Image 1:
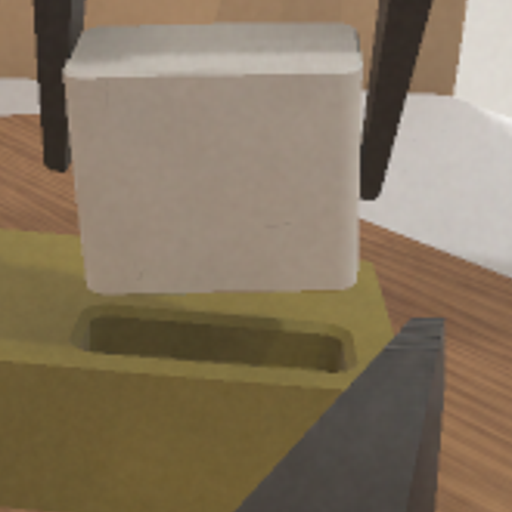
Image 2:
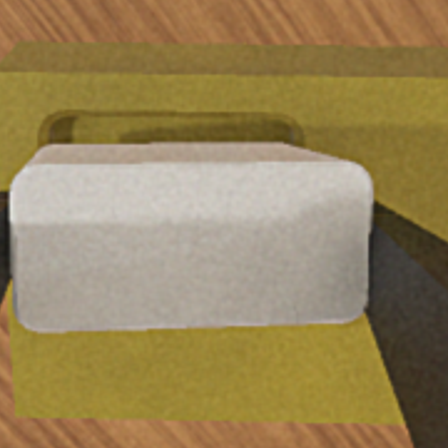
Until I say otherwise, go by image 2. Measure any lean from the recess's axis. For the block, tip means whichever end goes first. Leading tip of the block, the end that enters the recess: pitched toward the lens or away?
Away
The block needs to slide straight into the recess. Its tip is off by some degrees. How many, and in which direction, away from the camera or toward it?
16 degrees, away from the camera.
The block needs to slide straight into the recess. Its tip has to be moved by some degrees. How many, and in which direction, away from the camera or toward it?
16 degrees, toward the camera.
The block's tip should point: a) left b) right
b
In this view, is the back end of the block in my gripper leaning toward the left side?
No
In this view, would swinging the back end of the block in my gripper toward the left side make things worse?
No
